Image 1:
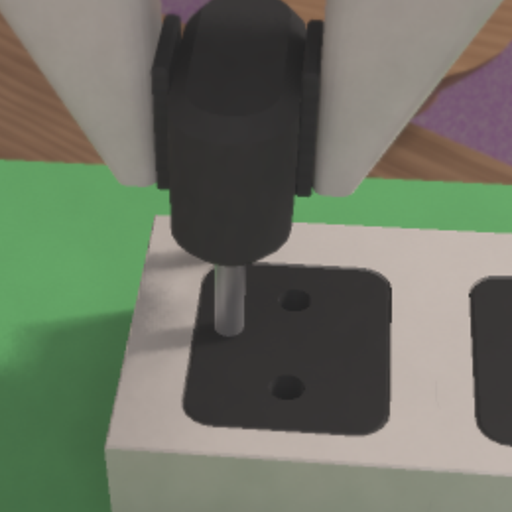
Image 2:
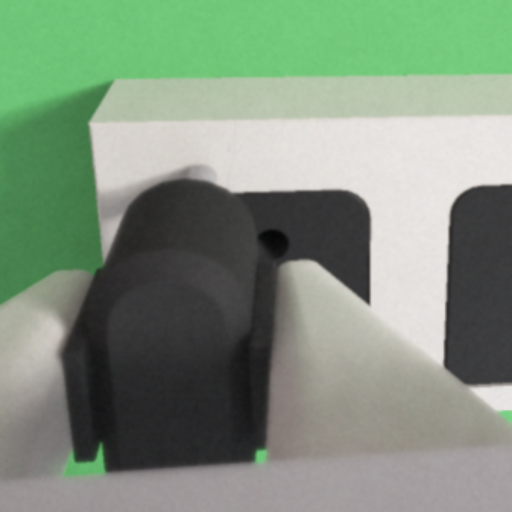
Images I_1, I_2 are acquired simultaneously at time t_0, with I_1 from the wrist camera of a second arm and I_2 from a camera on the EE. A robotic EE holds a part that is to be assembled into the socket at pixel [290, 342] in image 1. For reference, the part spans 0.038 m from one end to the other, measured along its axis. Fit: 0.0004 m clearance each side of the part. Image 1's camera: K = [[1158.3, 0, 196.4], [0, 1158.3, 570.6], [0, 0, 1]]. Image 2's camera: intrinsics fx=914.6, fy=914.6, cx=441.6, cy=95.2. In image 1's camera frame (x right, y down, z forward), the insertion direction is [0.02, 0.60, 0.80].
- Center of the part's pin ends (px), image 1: (234, 288)
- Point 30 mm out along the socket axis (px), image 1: (302, 162)
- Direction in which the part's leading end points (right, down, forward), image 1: [0.01, 0.61, 0.79]
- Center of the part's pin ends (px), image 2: (206, 236)
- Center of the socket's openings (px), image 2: (273, 300)
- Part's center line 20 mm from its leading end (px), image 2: (191, 312)
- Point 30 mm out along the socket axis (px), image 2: (265, 435)
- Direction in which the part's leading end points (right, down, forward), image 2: [-0.15, -0.33, 0.93]
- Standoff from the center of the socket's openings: 0.000 m
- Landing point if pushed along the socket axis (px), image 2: (206, 235)
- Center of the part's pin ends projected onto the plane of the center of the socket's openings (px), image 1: (234, 289)
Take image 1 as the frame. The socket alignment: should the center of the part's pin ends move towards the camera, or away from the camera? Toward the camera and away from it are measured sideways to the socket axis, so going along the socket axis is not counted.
Towards
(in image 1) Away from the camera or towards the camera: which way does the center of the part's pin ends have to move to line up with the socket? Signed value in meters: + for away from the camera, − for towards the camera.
-0.012
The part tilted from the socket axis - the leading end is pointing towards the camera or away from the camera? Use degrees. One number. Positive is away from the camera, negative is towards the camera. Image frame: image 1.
0
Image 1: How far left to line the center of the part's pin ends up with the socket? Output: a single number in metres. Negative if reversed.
-0.009
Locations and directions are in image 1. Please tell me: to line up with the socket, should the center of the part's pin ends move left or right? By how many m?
0.009 m right
